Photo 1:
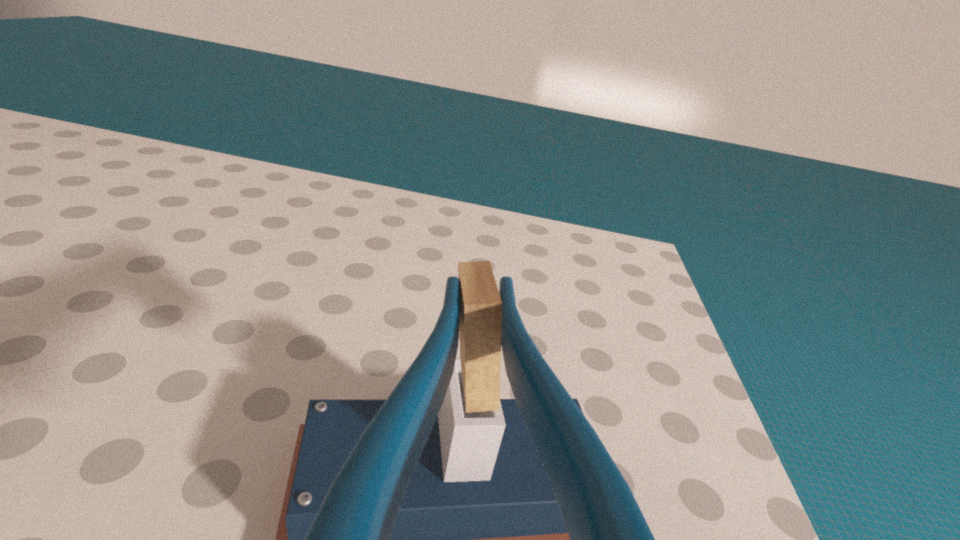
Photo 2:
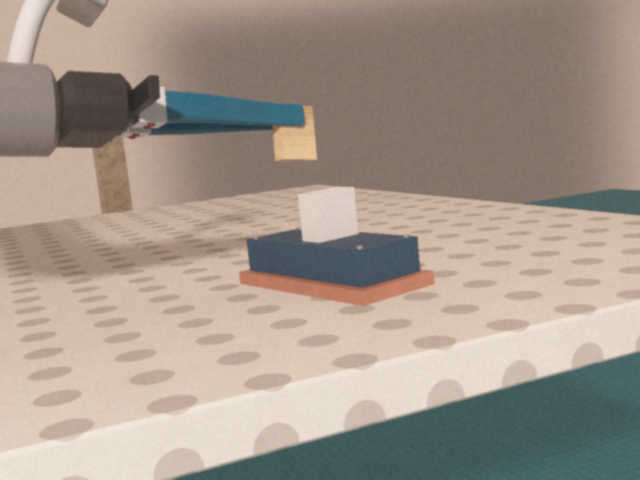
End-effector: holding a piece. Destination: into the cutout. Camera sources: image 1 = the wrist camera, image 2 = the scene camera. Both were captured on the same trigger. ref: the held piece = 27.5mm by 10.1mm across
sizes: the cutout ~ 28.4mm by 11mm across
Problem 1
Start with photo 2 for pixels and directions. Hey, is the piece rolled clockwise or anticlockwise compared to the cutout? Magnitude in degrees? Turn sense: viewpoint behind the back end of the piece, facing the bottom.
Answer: 3° clockwise
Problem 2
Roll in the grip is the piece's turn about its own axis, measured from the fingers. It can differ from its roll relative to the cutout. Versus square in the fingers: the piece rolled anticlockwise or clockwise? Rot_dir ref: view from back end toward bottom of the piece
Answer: anticlockwise
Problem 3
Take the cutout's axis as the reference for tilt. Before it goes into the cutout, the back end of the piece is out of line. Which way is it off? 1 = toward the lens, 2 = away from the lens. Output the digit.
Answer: 2
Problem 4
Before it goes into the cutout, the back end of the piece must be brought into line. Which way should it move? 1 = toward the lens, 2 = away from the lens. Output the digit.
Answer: 1
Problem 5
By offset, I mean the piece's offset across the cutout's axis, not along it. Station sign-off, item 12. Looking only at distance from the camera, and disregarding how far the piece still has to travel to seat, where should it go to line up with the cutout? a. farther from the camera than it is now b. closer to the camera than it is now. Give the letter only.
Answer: a
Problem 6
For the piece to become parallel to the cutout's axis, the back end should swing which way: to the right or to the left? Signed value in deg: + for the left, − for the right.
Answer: +1
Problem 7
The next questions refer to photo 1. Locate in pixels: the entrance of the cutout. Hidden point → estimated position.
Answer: (473,387)
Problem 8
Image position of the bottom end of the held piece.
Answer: (478,381)
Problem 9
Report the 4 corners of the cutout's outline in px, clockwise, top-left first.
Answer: (456,361), (482,361), (493,416), (464,416)
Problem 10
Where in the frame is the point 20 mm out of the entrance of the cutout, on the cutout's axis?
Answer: (482,348)
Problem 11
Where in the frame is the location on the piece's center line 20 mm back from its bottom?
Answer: (478,329)
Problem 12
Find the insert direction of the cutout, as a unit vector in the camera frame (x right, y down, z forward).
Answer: [-0.16, 0.84, 0.52]
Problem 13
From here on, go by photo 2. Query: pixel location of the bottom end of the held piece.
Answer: (296,160)
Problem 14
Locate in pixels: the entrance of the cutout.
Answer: (326,190)
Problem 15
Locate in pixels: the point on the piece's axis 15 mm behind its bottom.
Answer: (294,138)
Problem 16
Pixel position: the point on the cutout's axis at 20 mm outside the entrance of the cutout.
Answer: (323,162)
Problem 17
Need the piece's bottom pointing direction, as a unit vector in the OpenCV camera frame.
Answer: [0.08, 1.00, -0.04]
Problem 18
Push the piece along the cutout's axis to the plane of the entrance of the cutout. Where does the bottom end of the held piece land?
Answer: (299,194)
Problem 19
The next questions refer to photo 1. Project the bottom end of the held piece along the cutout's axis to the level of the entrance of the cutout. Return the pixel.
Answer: (467,429)
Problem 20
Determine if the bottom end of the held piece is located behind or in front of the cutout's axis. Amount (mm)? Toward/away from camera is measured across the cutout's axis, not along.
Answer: 20.3 mm in front
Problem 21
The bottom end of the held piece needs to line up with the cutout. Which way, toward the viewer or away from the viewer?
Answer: away
